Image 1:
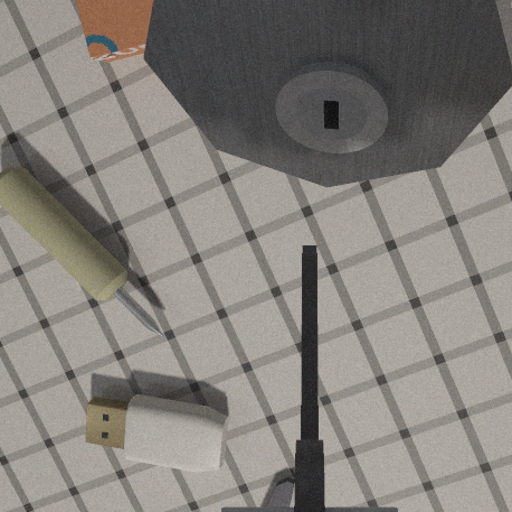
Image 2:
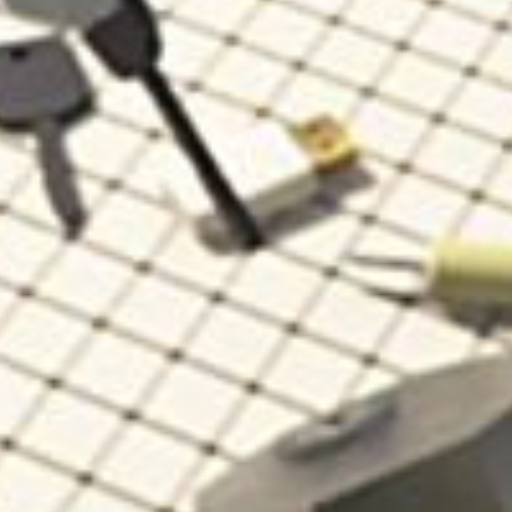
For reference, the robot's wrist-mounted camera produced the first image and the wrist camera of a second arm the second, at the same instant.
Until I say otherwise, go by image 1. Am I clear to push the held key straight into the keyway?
No. Tilt the held key's rear end 8.2° left and 2.3° to the near side, pivoting on its tip. Turn it 2.7° counterclockwise, as seen from its rear end. Move the held key 0.6 mm to the near side. Then push it straight in.
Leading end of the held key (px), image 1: x=309, y=248
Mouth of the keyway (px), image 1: x=331, y=115
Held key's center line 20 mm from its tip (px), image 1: x=309, y=379
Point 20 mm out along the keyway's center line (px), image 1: x=315, y=208
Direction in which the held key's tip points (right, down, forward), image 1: [0.00, -0.86, 0.50]
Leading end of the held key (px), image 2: x=257, y=251
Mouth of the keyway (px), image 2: x=333, y=422
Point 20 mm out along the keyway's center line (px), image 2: x=279, y=297
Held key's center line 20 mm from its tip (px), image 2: x=180, y=128
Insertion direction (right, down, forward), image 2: [0.39, 0.87, 0.32]
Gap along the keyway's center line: 27.1 mm
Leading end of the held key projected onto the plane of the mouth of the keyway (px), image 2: x=331, y=422
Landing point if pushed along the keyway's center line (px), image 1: x=331, y=117
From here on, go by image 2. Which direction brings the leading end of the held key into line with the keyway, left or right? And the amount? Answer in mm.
0.3 mm right
